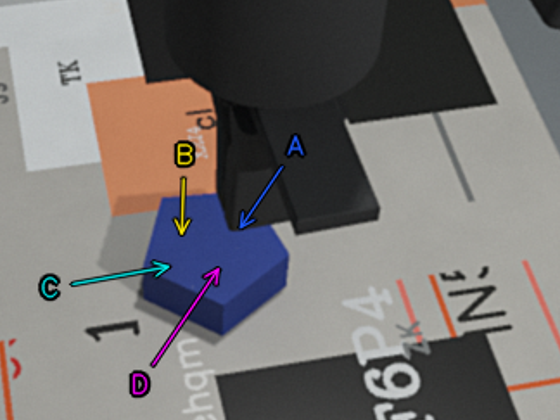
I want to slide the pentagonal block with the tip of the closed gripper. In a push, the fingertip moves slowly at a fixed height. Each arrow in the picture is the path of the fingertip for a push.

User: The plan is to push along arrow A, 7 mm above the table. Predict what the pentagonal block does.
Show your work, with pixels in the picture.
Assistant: The push goes from (282, 166) to (240, 227).
In the picture, it goes mostly down.
The center of mass is at (212, 258). Projected to the push's height, it's at (212, 264).
The push's line passes through the center of mass.
Pushing down, through the center of mass, slides it with almost no turn.
Answer: It slides along with almost no turn.
